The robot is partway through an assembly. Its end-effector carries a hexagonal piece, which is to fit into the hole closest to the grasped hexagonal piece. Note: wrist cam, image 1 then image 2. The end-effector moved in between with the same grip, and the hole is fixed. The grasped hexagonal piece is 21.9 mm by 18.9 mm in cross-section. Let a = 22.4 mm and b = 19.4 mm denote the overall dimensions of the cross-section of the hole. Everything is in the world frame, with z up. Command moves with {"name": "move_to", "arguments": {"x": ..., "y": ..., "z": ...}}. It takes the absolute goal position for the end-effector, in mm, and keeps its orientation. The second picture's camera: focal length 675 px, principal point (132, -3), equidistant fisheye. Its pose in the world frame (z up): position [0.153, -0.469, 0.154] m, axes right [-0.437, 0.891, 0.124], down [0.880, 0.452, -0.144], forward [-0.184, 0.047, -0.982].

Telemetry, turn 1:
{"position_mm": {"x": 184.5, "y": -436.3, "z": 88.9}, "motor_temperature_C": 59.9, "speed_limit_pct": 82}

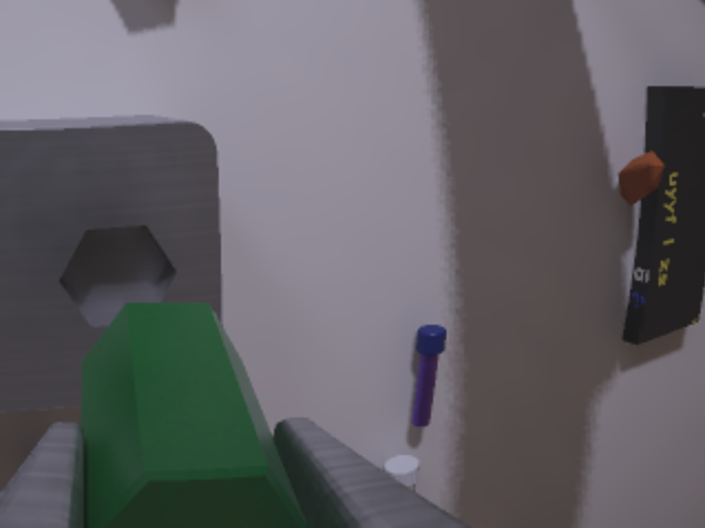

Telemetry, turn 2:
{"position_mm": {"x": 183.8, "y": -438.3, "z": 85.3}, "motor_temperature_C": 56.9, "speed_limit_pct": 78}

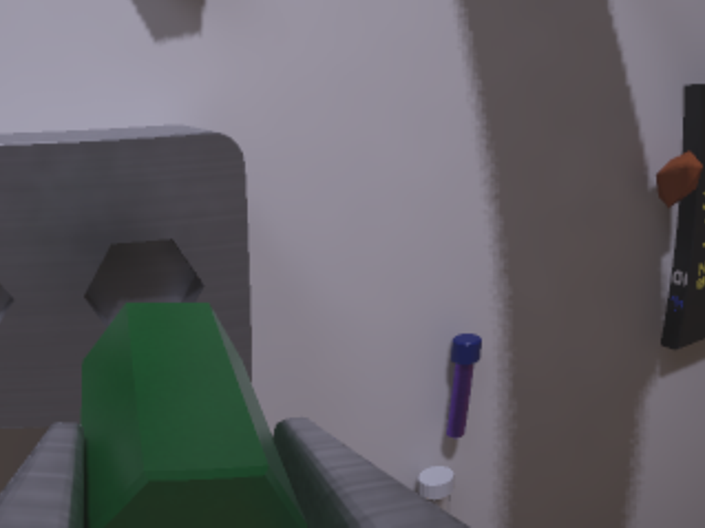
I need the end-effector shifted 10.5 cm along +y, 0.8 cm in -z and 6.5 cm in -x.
{"name": "move_to", "arguments": {"x": 118.8, "y": -333.3, "z": 77.3}}
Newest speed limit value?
78%
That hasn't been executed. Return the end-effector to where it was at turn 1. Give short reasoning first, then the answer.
Now at {"x": 183.8, "y": -438.3, "z": 85.3}
Move by {"x": 0.7, "y": 2.0, "z": 3.6}
x: 183.8 + 0.7 = 184.5
y: -438.3 + 2.0 = -436.3
z: 85.3 + 3.6 = 88.9
=> {"name": "move_to", "arguments": {"x": 184.5, "y": -436.3, "z": 88.9}}
